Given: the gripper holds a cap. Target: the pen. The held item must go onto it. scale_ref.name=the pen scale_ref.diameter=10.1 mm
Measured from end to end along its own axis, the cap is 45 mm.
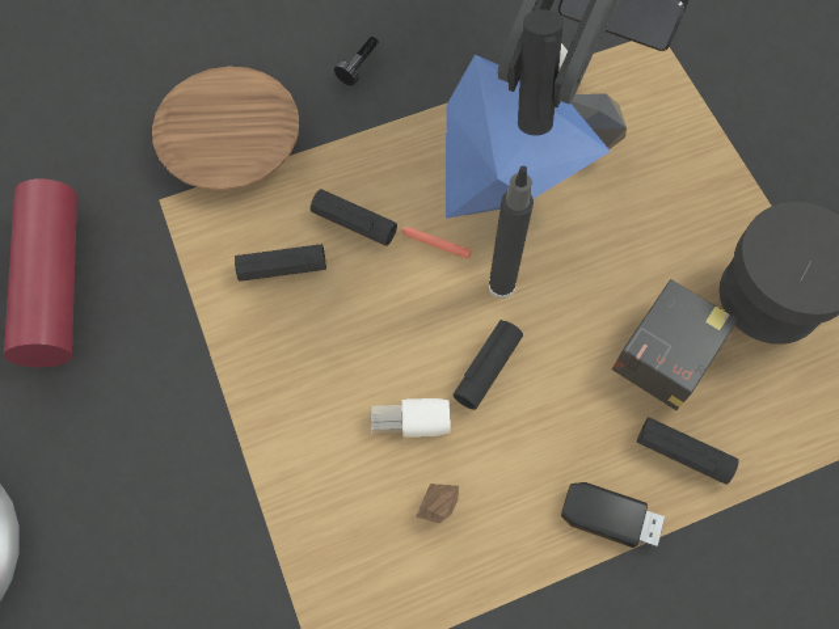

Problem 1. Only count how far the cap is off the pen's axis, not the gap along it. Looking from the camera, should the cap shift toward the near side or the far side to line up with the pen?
Near side
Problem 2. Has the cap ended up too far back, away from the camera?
Yes
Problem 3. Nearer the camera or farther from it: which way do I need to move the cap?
Nearer the camera.
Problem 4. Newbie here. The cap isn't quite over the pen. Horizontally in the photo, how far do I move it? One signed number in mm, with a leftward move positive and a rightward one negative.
+1.3 mm
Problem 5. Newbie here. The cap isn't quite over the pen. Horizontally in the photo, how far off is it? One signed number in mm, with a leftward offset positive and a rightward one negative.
-1.3 mm
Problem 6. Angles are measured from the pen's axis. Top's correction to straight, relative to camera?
12° toward the camera.
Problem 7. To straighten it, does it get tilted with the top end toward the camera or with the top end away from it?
Top toward
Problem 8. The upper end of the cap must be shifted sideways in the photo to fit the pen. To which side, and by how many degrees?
Right, 5°
